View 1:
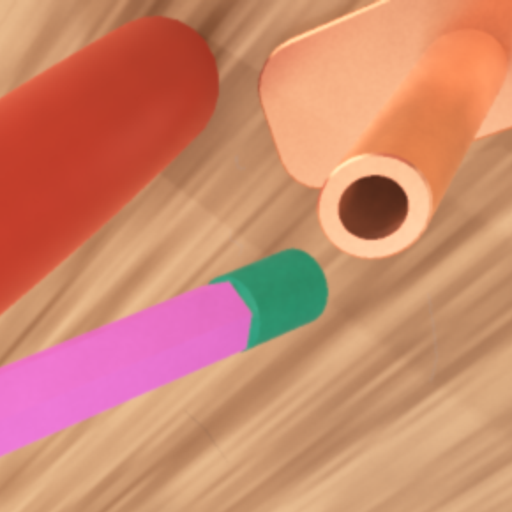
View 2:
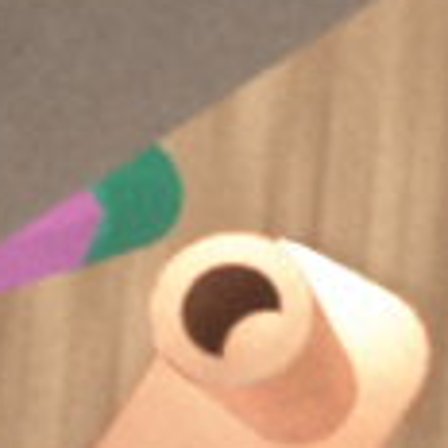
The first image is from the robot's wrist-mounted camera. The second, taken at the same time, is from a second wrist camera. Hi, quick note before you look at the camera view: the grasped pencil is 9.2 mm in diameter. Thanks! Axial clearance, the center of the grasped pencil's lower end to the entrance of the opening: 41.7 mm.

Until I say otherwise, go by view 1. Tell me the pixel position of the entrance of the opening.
(372, 208)
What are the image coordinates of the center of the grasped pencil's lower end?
(303, 283)
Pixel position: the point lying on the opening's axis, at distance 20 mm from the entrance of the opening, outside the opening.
(340, 257)
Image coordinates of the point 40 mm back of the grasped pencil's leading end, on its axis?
(31, 397)
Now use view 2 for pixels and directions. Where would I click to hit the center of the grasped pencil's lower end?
(137, 190)
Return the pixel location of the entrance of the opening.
(230, 310)
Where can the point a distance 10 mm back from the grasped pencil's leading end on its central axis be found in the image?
(68, 210)
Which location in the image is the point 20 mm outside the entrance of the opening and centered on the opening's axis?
(206, 280)
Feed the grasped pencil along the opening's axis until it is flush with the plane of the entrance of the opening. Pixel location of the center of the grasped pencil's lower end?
(202, 269)
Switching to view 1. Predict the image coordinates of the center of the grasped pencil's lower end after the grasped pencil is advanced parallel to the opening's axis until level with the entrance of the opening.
(378, 174)
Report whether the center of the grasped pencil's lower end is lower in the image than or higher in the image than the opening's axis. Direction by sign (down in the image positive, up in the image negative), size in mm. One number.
-4.9
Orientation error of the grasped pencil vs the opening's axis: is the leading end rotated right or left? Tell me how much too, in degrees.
right, 28.2°
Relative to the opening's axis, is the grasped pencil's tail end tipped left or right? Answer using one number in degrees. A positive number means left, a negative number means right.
28.2
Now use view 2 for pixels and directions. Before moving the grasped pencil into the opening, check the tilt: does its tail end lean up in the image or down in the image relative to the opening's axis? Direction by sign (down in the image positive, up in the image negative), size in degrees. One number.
16.6
